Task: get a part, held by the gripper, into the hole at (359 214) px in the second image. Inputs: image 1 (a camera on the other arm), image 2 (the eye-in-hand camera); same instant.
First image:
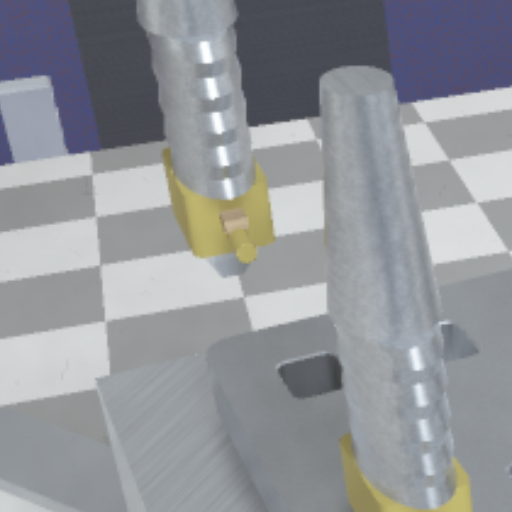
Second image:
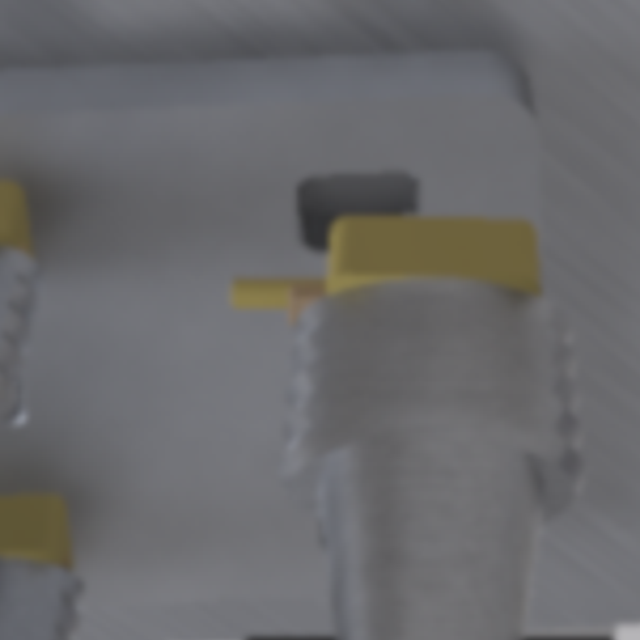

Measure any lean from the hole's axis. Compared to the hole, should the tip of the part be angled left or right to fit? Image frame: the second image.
Left.
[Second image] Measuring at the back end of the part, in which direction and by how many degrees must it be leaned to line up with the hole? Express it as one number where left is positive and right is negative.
-3°
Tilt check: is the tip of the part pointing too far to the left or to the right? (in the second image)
right
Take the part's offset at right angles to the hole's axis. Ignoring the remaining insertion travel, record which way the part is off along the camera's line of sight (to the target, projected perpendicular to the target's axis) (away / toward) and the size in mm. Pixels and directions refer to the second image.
Toward, 9.2 mm
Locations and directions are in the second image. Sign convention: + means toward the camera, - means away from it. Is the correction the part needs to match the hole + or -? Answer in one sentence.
The correction is -.
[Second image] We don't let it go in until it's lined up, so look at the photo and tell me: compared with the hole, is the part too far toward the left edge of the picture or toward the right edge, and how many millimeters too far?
Toward the right edge, 8.1 mm
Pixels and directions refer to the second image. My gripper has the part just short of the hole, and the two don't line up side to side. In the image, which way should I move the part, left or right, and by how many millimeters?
Left, 8.1 mm
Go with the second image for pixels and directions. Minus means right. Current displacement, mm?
-8.1 mm
